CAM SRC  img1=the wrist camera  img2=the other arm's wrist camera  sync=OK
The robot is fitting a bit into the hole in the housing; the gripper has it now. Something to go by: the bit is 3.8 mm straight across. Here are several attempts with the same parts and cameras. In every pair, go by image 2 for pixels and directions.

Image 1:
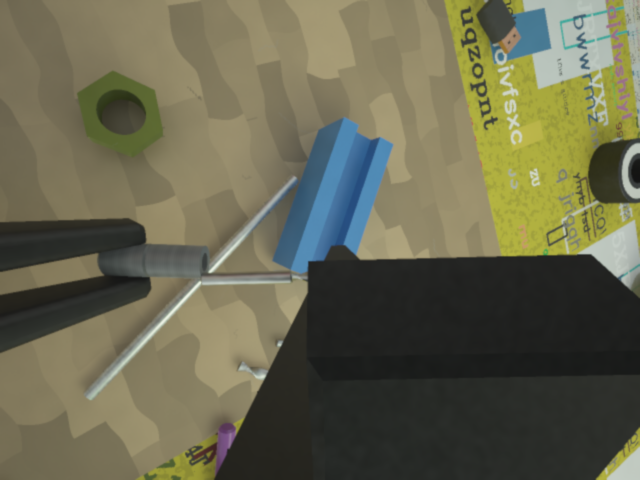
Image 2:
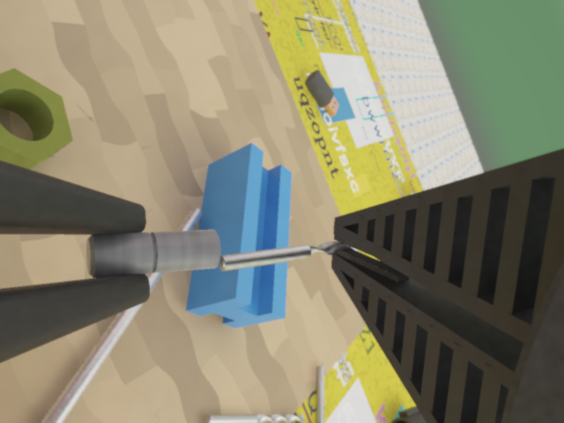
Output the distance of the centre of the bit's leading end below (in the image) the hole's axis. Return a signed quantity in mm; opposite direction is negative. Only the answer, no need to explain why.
3.8
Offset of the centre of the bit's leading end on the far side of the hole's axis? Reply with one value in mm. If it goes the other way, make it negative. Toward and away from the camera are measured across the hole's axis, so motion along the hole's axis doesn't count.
-3.7
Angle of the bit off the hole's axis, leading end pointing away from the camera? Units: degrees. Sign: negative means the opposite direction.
-1

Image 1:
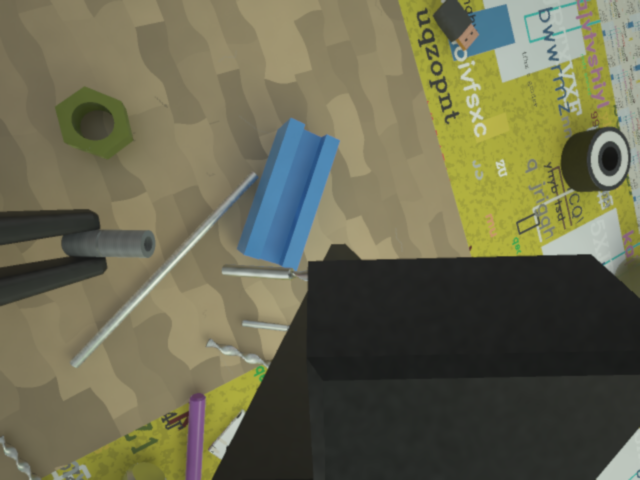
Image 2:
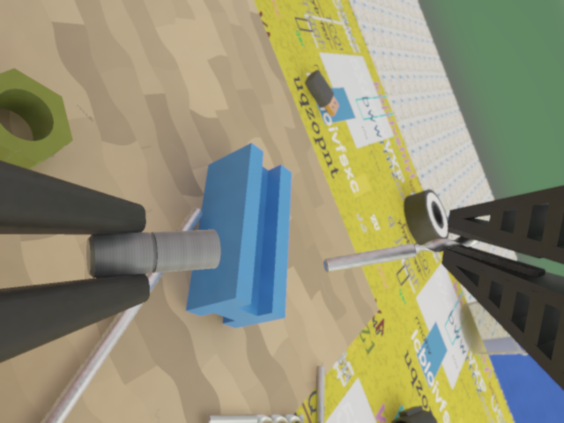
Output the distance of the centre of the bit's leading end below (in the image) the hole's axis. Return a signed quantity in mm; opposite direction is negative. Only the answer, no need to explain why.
6.5
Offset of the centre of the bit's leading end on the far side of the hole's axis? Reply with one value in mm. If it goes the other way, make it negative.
-6.2
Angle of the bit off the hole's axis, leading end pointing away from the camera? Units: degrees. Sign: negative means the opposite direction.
20

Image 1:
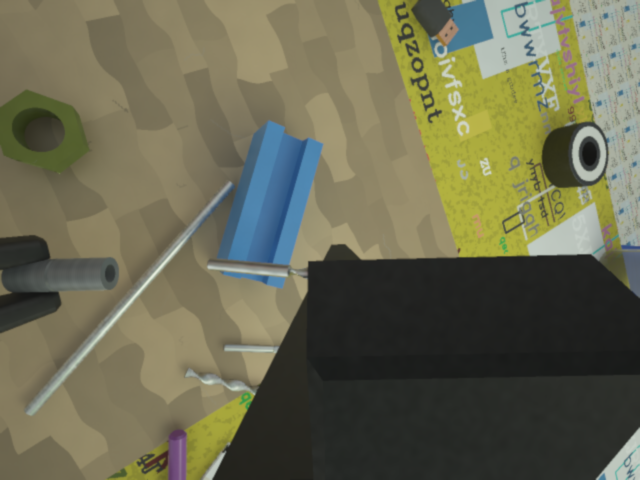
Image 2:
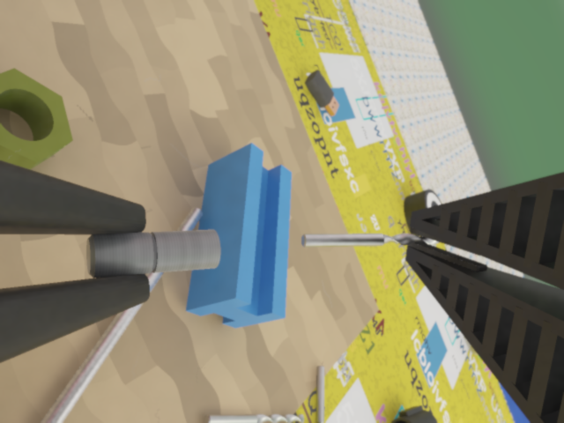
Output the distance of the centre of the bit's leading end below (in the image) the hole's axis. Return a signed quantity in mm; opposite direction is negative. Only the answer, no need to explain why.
-0.8
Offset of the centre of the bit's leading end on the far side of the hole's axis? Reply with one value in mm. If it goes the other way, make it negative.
3.7
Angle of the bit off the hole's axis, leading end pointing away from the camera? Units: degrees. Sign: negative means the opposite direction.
12
